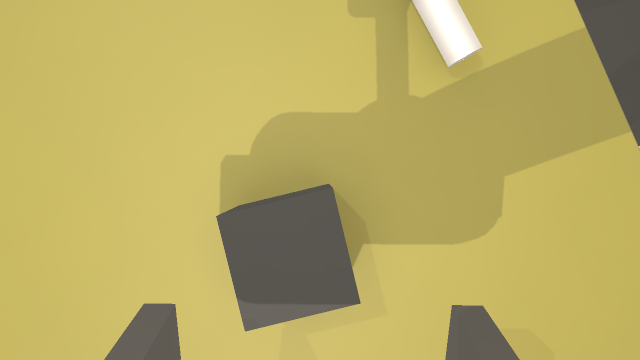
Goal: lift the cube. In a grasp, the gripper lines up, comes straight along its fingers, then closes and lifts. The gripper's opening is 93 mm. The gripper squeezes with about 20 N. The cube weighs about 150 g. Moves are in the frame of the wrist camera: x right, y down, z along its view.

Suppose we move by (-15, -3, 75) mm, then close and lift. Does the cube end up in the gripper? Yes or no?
Yes
